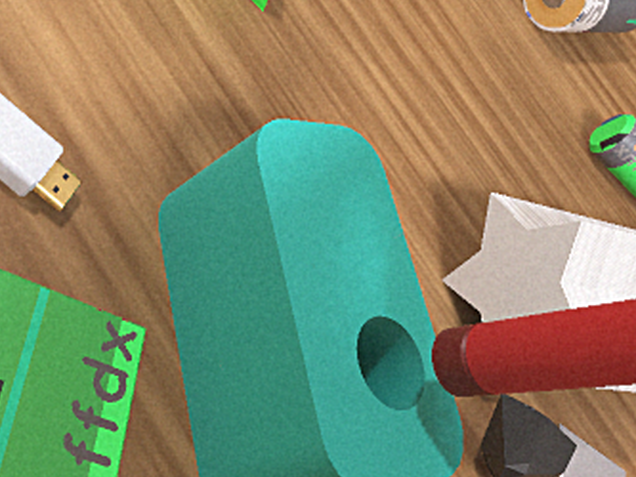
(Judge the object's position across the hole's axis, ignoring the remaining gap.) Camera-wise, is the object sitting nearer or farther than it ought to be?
farther

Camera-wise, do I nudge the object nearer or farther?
nearer

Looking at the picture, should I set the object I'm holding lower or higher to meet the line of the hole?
higher

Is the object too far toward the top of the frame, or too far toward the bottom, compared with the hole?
Too far toward the bottom

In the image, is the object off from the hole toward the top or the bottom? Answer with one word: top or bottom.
bottom

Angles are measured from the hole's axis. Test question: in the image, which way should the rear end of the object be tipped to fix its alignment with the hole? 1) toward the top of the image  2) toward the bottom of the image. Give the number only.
1

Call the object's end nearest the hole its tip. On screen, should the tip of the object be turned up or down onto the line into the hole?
down

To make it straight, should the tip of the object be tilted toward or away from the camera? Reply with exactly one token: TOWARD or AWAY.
TOWARD

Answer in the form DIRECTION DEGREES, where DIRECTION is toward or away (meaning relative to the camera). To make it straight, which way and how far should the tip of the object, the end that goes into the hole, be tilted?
toward 6
